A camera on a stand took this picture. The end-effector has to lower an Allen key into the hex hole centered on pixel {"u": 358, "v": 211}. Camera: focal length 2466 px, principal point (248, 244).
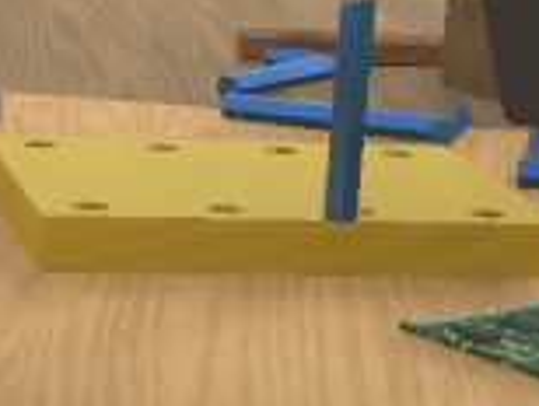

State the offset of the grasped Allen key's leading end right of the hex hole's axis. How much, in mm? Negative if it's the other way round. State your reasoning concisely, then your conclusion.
Bottom at (339, 218), hex hole at (358, 211)
Gap along the axis ≈ 0.3 mm
Pushed straight in, it lands at (339, 219)
Its miss has a component of 17.9 px left
Scale that way ≈ 4.28 px/mm
Offset = 17.9 / 4.28 = 4.2 mm
So: -4.2

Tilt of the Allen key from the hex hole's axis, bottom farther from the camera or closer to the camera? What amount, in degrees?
farther, 2 degrees

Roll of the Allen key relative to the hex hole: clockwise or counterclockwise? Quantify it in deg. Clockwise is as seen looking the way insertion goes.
Unclear from this view: somewhere between 41 degrees clockwise and 1 degree counterclockwise. A closer look or another angle would help.
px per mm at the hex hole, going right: 4.2
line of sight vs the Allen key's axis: 76 degrees
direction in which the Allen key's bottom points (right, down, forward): [-0.08, 0.97, 0.25]
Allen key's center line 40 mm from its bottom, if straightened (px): (353, 47)
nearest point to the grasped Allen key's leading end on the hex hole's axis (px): (358, 210)
